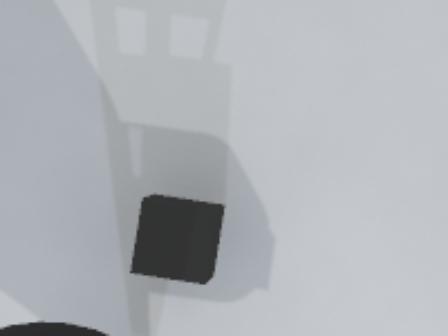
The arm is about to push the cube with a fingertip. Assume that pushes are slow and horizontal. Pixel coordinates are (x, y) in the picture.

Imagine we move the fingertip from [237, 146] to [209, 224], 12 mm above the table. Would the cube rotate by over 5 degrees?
Yes.
